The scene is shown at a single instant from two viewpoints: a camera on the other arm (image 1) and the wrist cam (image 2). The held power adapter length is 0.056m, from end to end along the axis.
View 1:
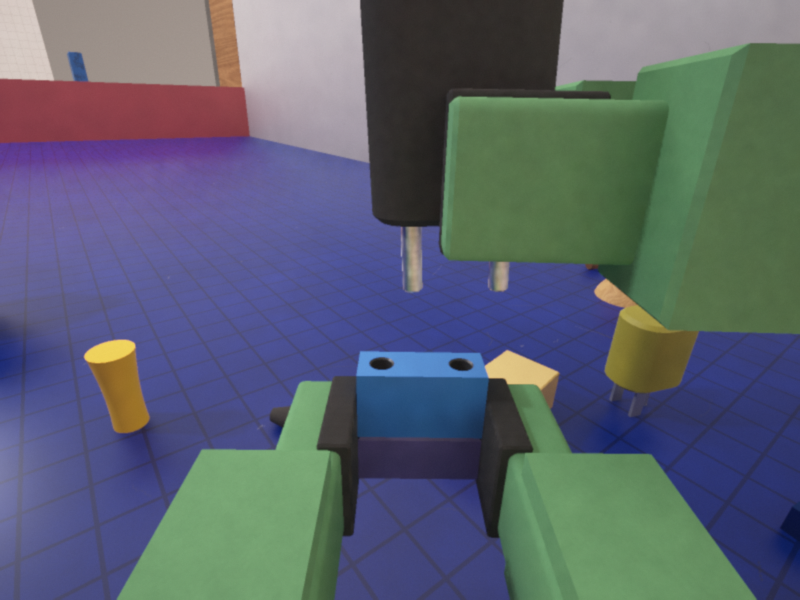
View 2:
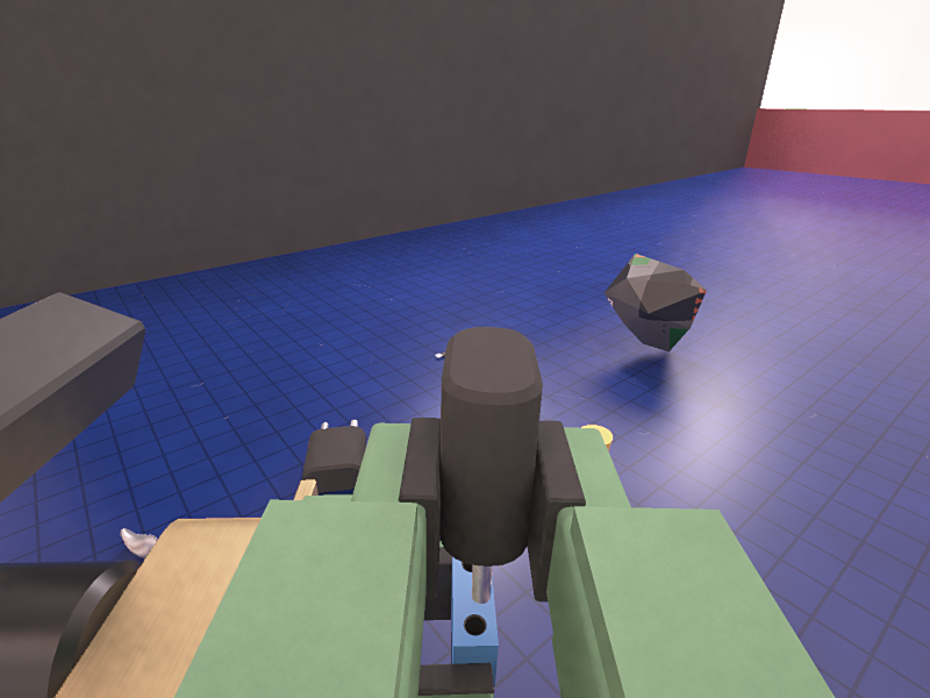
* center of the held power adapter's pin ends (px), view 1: (454, 289)
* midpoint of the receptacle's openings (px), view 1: (421, 363)
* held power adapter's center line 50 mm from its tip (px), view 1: (459, 31)
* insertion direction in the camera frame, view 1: [-0.02, 0.92, 0.39]
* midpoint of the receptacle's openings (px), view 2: (473, 592)
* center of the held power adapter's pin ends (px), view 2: (480, 564)
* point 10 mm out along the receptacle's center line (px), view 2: (474, 566)
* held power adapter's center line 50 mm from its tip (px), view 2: (490, 382)
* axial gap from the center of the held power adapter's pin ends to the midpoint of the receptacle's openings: 19 mm
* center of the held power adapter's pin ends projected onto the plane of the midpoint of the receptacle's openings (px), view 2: (477, 615)
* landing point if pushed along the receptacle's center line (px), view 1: (449, 362)
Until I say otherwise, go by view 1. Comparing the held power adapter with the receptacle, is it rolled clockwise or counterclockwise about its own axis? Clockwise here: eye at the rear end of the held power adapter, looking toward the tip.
clockwise
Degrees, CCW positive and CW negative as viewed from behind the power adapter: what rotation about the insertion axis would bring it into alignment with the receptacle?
4°
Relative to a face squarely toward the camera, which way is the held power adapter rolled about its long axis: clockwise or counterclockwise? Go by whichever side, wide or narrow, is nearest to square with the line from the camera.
counterclockwise
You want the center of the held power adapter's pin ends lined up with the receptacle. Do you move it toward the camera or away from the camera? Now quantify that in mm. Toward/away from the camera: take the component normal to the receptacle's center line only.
toward, 2 mm
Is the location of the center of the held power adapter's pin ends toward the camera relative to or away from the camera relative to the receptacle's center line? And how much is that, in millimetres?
away, 2 mm
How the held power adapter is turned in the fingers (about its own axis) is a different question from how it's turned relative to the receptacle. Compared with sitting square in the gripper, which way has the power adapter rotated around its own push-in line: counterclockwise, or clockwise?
It has rotated clockwise, by 2 degrees.
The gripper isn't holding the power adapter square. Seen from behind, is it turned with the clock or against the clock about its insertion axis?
It's turned with the clock.
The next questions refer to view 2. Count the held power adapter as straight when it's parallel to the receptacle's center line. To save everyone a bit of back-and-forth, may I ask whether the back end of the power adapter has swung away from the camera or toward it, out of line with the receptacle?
Away
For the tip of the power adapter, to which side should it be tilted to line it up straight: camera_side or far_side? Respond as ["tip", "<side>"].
["tip", "far_side"]
